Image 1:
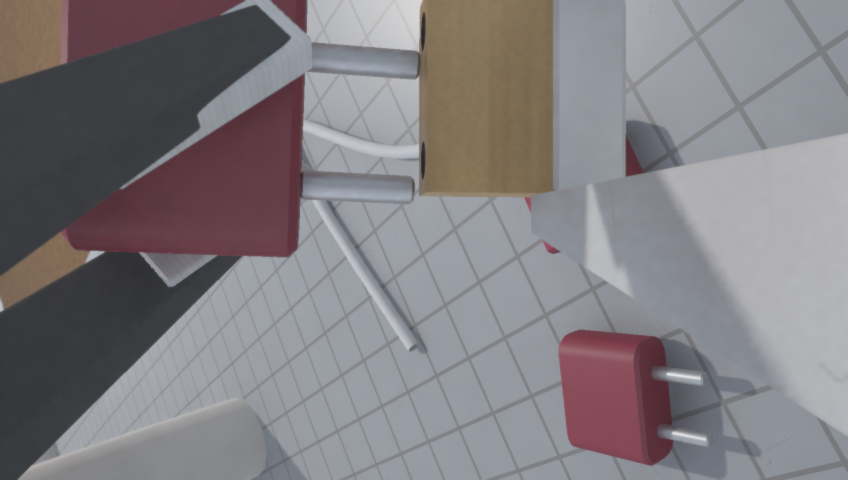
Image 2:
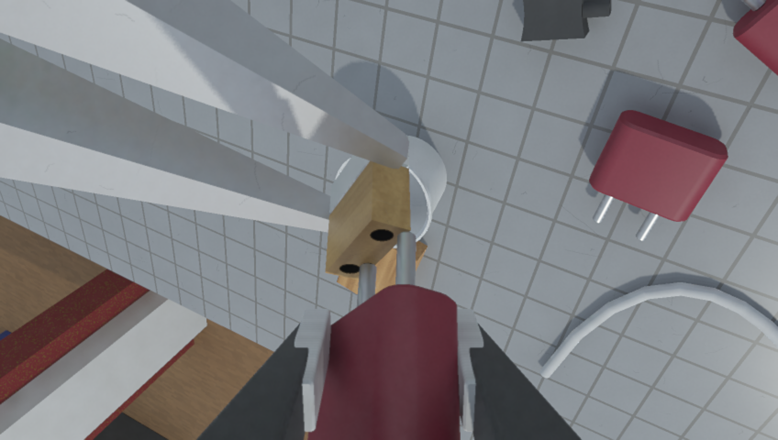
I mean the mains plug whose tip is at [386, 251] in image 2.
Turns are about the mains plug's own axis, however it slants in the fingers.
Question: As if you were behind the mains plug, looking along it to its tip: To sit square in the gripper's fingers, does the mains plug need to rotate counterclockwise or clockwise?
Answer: counterclockwise
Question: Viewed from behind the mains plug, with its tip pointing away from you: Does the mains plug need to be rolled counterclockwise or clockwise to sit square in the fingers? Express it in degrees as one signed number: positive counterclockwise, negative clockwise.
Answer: 29.8
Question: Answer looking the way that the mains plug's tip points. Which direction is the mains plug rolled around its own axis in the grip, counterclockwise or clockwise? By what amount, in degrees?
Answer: 29.8° clockwise
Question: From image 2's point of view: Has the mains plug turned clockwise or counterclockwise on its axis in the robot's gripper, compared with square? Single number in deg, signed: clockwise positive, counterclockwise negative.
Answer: 29.8
